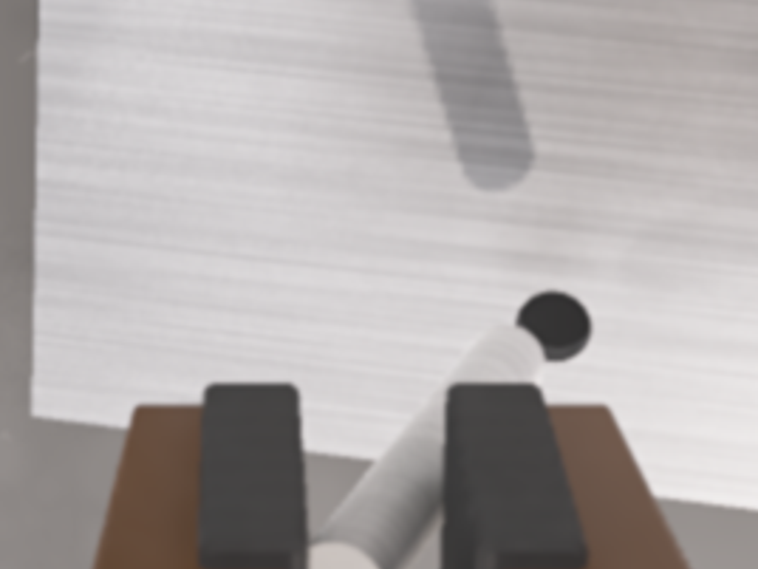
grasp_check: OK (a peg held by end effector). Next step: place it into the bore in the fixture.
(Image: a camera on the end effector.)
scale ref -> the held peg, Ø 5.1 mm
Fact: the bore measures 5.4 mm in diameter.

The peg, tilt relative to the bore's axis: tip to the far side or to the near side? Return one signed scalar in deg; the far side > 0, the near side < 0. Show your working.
Tip at [506, 362]
30 mm back along its center line: [380, 531]
If it were straight, that would be at [446, 562]
The difference has a component of 9.5 px to the near side
At about 16.26 px/mm, that's 9.5 / 16.26 = 0.6 mm
Its tail end leans asin(0.6 / 30) = 1° that way, so its tip points to the far side
So: 1

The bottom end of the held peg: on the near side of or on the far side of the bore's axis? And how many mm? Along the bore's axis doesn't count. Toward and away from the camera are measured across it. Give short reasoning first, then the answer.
Tip at [506, 362], bore at [553, 326]
Gap along the axis ≈ 11.2 mm
Pushed straight in, it lands at [523, 303]
Its miss has a component of 15.0 px to the near side
Scale that way ≈ 13.42 px/mm
Offset = 15.0 / 13.42 = 1.1 mm
So: 1.1 mm to the near side

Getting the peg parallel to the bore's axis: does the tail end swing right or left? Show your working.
Tip at [506, 362]
30 mm back along its center line: [380, 531]
If it were straight, that would be at [446, 562]
The difference has a component of 72.4 px left
At about 18.27 px/mm, that's 72.4 / 18.27 = 4.0 mm
Its tail end leans asin(4.0 / 30) = 8° that way, so its tip points right
So: right

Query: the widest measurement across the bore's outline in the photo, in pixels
78

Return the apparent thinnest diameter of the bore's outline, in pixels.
72

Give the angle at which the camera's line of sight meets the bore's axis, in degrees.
21

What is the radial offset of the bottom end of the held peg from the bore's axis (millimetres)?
2.7
